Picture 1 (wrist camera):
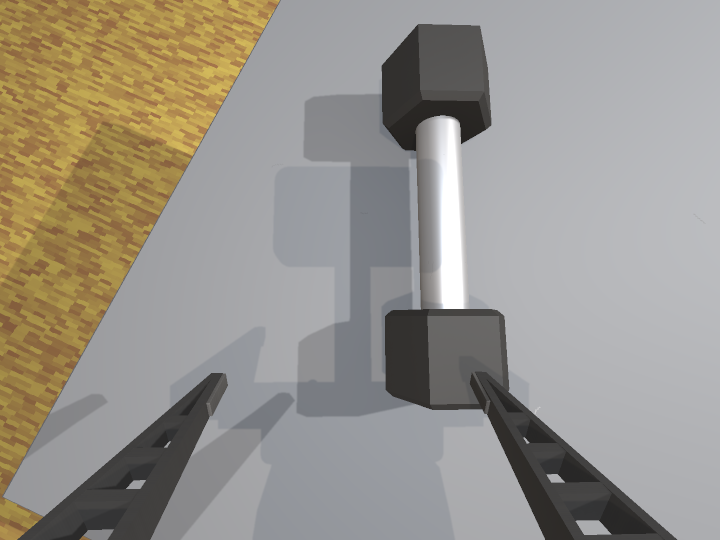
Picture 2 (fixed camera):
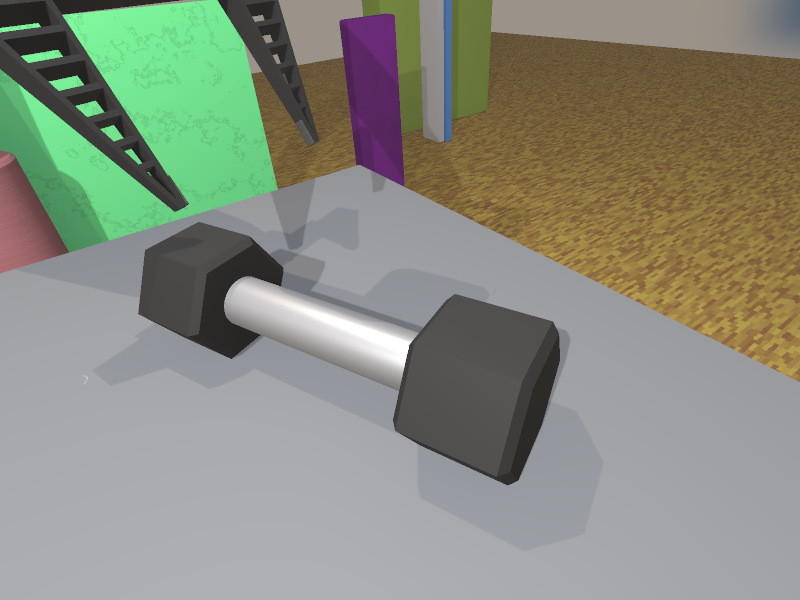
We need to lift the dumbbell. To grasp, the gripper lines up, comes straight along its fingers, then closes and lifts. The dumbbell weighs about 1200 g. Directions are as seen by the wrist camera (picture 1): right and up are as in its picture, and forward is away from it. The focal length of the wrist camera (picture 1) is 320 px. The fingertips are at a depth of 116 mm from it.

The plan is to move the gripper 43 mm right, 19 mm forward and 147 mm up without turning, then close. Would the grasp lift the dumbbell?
No.

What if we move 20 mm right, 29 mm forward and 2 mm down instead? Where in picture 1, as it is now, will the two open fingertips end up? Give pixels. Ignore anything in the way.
(299, 361) and (492, 360)

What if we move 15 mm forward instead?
(242, 366) and (457, 365)

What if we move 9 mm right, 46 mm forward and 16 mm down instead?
(282, 380) and (455, 379)

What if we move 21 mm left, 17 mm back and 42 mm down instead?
(133, 537) and (420, 531)

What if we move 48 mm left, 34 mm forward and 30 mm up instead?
(154, 288) and (343, 289)

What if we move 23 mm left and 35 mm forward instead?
(208, 352) and (396, 352)

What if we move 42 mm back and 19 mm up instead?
(151, 358) and (531, 357)

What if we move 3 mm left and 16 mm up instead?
(218, 335) and (461, 335)
